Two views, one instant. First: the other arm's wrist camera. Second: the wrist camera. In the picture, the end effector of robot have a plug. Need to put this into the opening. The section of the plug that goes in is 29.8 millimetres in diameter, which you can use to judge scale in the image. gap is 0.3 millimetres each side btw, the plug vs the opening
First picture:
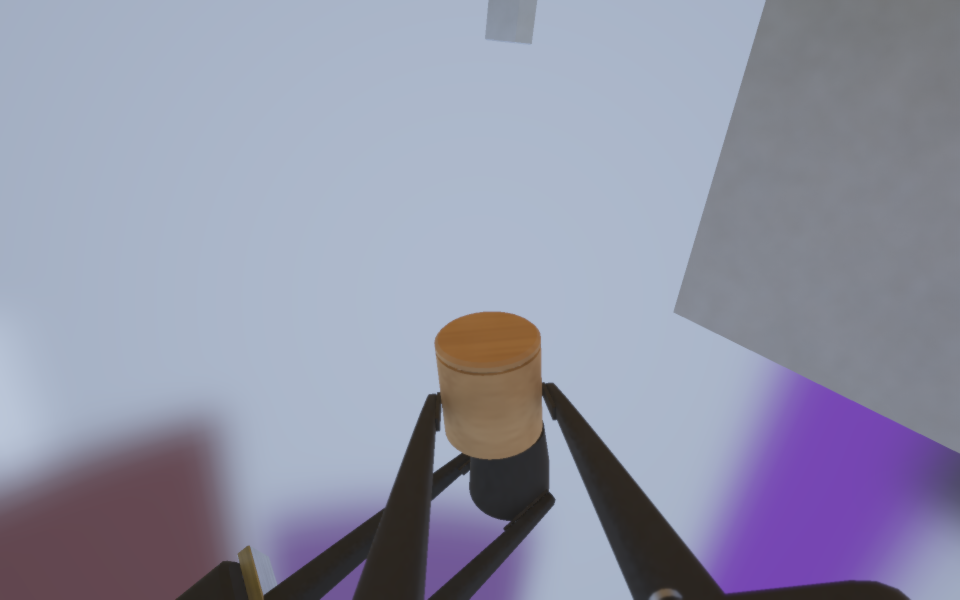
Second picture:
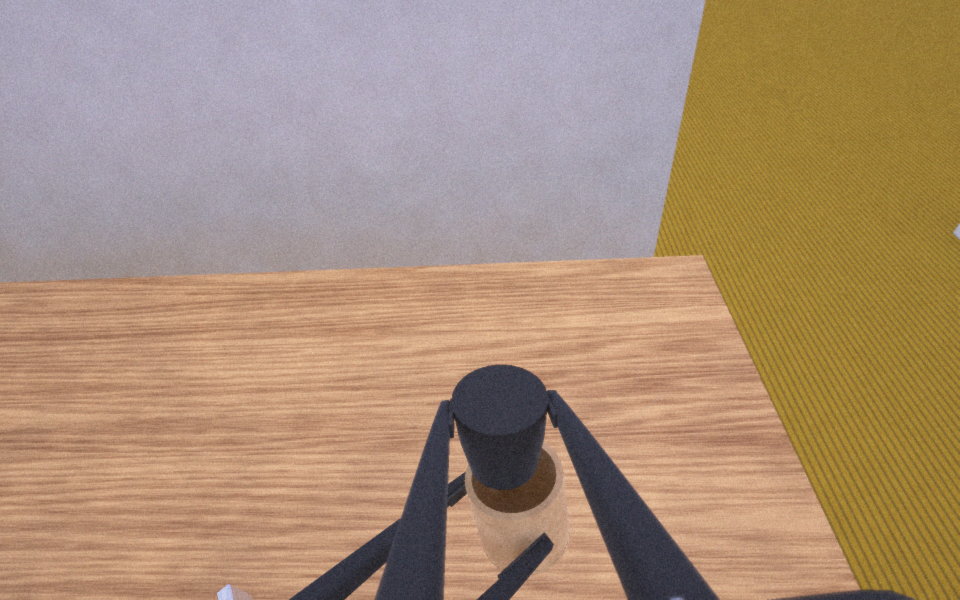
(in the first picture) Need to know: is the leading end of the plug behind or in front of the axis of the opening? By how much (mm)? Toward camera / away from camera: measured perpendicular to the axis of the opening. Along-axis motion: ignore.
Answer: Behind, 0.5 mm
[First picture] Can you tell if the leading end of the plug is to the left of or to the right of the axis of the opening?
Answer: Right
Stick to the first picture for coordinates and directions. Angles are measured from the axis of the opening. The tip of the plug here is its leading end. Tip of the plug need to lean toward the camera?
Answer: No
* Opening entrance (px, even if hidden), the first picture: (493, 424)
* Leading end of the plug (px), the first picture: (510, 425)
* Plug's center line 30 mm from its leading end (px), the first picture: (509, 481)
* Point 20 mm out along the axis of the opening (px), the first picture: (496, 465)
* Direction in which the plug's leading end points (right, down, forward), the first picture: [-0.01, -0.86, -0.51]
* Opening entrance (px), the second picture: (513, 474)
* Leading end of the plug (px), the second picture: (503, 460)
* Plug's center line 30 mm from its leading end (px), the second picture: (499, 402)
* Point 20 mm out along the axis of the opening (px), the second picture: (506, 437)
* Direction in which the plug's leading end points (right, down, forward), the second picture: [0.07, 0.82, 0.57]
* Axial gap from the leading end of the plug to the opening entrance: 1.4 mm
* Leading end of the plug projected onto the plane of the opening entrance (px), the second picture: (504, 463)
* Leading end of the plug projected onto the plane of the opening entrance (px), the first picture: (510, 422)
